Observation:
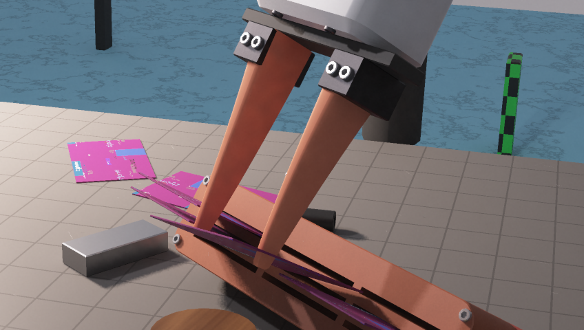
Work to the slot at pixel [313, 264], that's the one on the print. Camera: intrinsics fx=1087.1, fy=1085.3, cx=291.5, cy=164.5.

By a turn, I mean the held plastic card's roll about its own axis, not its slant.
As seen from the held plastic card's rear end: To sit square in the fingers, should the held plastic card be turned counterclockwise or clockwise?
clockwise
